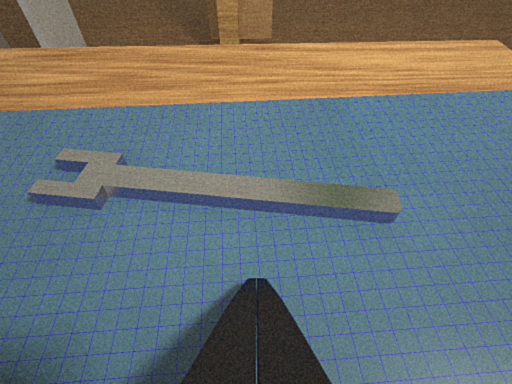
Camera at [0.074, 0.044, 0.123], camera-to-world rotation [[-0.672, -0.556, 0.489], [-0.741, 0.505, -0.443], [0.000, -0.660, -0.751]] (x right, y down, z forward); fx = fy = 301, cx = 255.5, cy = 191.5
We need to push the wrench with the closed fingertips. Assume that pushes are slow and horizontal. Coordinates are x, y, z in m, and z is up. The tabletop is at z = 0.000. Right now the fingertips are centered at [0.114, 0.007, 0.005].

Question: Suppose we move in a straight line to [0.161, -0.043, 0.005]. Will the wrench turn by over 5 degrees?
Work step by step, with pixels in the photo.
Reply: The push goes from [256, 282] to [266, 166].
In the photo, it goes mostly up.
The center of mass is at [199, 188].
The push's line passes right of the center of mass.
Pushing up, right of the center of mass, turns it counterclockwise.
Answer: Yes.

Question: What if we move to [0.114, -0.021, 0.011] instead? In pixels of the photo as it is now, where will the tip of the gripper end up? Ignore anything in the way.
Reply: [303, 235]
